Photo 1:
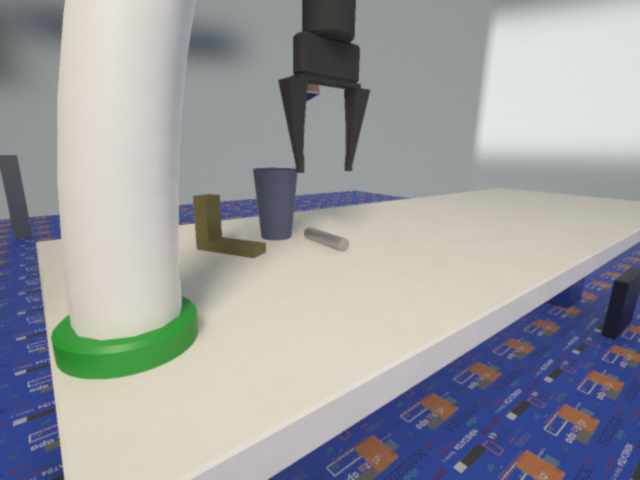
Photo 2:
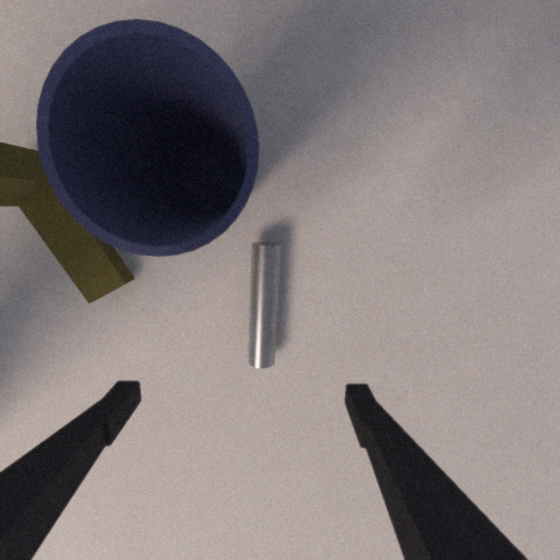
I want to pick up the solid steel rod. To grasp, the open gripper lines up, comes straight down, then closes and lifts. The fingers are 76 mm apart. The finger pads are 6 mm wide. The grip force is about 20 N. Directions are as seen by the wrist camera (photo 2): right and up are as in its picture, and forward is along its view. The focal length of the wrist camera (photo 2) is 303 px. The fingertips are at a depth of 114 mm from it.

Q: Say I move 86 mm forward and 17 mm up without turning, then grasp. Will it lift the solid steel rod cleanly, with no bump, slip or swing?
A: No
